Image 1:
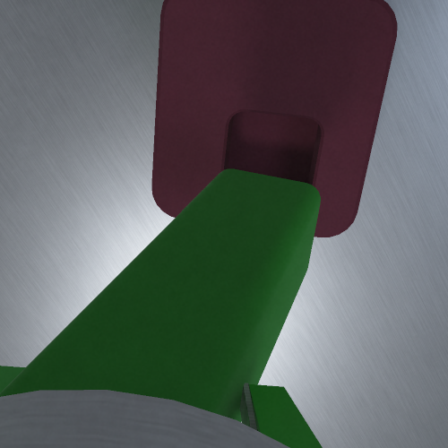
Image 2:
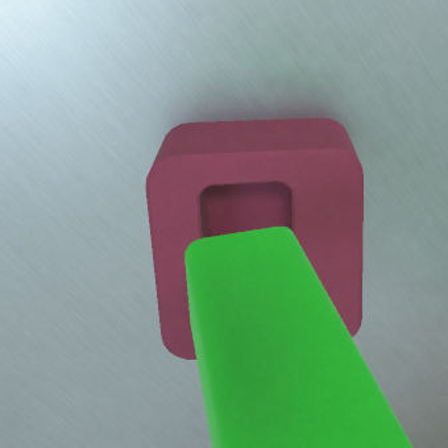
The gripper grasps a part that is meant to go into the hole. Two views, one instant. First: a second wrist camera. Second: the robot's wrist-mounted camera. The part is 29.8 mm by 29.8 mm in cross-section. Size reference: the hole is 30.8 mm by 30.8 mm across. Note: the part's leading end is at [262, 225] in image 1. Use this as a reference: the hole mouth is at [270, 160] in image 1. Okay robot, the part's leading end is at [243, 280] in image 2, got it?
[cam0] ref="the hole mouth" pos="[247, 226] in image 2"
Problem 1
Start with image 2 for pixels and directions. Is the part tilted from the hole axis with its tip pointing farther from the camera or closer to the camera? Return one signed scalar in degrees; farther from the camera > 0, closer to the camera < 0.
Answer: 1

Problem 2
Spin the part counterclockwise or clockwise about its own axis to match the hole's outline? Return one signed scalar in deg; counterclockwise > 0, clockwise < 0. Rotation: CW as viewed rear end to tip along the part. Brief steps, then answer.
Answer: Across its tip, its midline runs from [187, 291] to [296, 270]
Matched to the hole, that would run from [187, 291] to [296, 270]
So it's rolled about 0°
Answer: 0

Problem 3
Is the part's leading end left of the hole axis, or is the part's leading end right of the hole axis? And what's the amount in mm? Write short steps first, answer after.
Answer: Tip at [243, 280], hole at [247, 226]
Gap along the axis ≈ 42.8 mm
Pushed straight in, it lands at [246, 212]
Its miss has a component of 1.4 px left
Scale that way ≈ 2.97 px/mm
Offset = 1.4 / 2.97 = 0.5 mm
Answer: 0.5 mm left

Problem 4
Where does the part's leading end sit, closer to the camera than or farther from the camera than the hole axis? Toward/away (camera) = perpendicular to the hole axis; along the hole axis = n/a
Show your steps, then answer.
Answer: Image 2: tip at [243, 280], hole at [247, 226]
Image 1: tip at [262, 225], hole at [270, 160]
Let g be the gap along the axis, d the offset away from image 2's camera, and s the offset to the right in image 2
s ≈ -0.5 mm
In image 2 it looks 14.9 mm out along the axis: 0.46 g + 0.89 d = 14.9
In image 1 it looks 18.2 mm out along the axis: 0.31 g - 0.95 d - 0.1 s = 18.2
Solving: g = 42.5 mm, d = -5.2 mm
Answer: Closer

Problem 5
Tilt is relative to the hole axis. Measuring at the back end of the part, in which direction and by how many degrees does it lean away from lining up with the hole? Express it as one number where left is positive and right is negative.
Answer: -11°

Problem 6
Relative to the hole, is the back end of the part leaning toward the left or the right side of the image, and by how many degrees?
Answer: Toward the right side, 11 degrees
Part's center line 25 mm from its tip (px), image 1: [237, 262]
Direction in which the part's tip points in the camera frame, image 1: [0.36, -0.43, 0.83]
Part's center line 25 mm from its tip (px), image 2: [261, 334]
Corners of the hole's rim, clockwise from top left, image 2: [198, 187], [291, 182], [293, 262], [204, 268]
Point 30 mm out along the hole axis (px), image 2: [245, 272]
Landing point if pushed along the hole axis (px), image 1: [268, 175]
